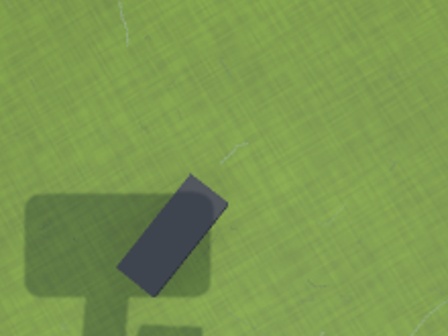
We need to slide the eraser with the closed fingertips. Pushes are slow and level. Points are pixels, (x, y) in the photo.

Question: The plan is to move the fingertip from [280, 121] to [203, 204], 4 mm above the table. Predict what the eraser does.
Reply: It slides along with almost no turn.
